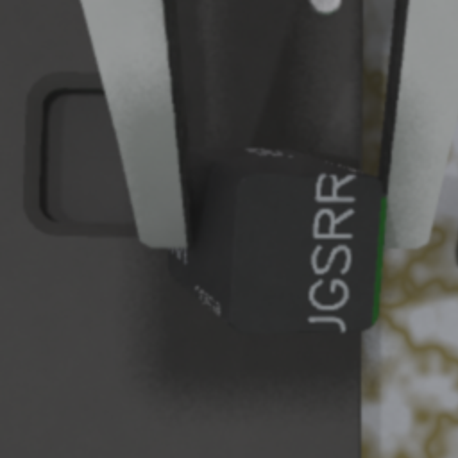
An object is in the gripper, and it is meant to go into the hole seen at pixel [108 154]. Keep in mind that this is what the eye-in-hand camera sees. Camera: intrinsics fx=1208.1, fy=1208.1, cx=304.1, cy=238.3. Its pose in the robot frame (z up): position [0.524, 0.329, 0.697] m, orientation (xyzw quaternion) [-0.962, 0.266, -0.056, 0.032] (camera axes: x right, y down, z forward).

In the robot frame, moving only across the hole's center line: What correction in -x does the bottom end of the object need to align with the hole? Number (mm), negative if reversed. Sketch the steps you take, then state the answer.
Move right ≈ -16.8 mm, along [0.86, -0.52, 0.00]
Move down in the image ≈ -9.6 mm, along [-0.52, -0.86, 0.00]
x: -16.8 × 0.86 + -9.6 × -0.52 = -9.5 mm
Answer: 9.5
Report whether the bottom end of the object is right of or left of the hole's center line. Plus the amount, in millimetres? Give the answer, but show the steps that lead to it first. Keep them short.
Tip at (235, 215), hole at (108, 154)
Gap along the axis ≈ 13.0 mm
Pushed straight in, it lands at (232, 225)
Its miss has a component of 124.6 px right
Scale that way ≈ 7.4 px/mm
Offset = 124.6 / 7.4 = 16.8 mm
Answer: 16.8 mm right
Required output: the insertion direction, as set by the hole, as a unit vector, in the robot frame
[0.00, 0.00, -1.00]
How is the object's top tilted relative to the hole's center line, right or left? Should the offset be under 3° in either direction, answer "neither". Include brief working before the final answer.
Tip at (235, 215)
20 mm back along its center line: (288, 243)
If it were straight, that would be at (241, 194)
The difference has a component of 47.5 px right
At about 9.11 px/mm, that's 47.5 / 9.11 = 5.2 mm
Its top leans asin(5.2 / 20) = 15° that way, so its tip points left
Answer: right
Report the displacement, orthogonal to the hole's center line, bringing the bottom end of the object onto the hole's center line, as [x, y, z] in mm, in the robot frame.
[-9.5, 16.9, 0.0]
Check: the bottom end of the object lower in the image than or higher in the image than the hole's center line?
lower
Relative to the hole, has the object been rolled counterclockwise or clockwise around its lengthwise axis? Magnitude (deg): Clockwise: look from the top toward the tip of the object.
0°
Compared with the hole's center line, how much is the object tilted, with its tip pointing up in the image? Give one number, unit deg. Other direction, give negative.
15
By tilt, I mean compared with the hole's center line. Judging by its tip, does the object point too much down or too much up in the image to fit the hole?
up
